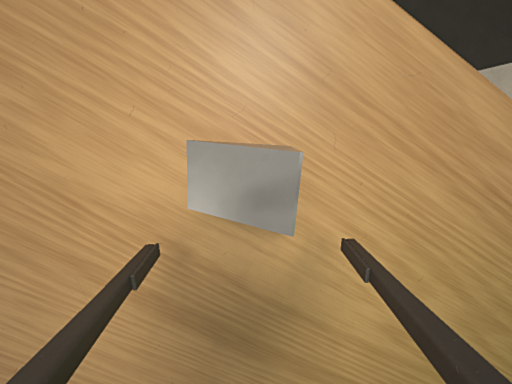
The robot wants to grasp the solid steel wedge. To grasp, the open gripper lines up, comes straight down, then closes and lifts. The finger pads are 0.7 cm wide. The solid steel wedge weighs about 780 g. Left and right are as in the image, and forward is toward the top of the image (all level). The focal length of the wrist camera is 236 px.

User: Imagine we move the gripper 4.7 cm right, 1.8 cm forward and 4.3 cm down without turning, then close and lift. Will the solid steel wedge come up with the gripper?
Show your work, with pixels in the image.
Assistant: Open fingertips: (247, 194) and (385, 190)
Their height above the table: 2.2 cm
Way in: a finger hits the solid steel wedge at (246, 201).
Answer: No.

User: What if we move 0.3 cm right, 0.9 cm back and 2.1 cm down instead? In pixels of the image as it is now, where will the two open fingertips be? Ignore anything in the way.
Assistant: (178, 245) and (331, 241)

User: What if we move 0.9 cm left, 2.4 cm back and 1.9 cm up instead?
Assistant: (133, 312) and (332, 305)

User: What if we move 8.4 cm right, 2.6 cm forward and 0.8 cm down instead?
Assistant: (314, 197) and (487, 193)

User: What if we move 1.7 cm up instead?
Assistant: (146, 267) and (354, 261)
